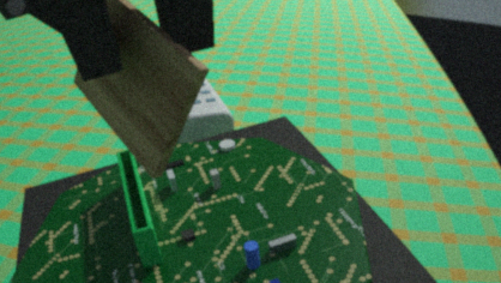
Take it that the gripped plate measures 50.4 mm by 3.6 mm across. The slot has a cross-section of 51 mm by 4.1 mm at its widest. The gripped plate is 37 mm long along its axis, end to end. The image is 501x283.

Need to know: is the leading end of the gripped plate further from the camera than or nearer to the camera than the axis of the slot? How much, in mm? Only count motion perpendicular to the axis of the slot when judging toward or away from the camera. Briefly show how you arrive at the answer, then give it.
Leading end at [112, 125], slot at [131, 185]
Gap along the axis ≈ 27.8 mm
Pushed straight in, it lands at [133, 194]
Its miss has a component of 9.7 px nearer to the camera
Scale that way ≈ 1.57 px/mm
Offset = 9.7 / 1.57 = 6.2 mm
Answer: nearer, 6.2 mm
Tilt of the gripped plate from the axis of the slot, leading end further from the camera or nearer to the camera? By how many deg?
further, 13°
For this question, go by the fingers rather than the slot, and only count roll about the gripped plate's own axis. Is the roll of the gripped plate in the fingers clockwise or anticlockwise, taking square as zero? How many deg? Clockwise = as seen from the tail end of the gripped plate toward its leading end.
anticlockwise, 23°
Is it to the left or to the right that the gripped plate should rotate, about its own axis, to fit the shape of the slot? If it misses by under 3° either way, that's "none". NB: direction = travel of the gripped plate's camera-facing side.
left
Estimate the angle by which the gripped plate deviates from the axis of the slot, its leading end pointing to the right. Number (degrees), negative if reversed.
-29
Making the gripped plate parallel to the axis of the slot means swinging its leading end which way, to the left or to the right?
right
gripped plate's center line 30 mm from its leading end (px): [142, 42]
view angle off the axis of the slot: 57°
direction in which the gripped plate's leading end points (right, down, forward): [-0.35, 0.77, 0.54]
